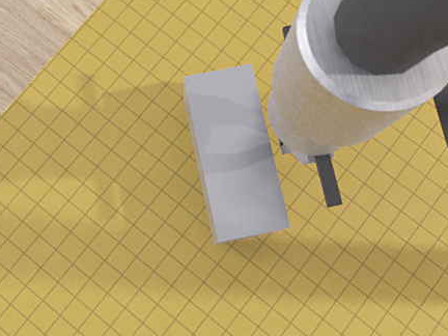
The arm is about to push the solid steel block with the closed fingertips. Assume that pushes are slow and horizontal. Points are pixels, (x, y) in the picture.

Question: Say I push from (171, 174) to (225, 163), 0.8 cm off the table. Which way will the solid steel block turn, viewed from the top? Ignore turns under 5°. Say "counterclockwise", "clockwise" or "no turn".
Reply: no turn

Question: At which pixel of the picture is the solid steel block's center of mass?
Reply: (232, 157)
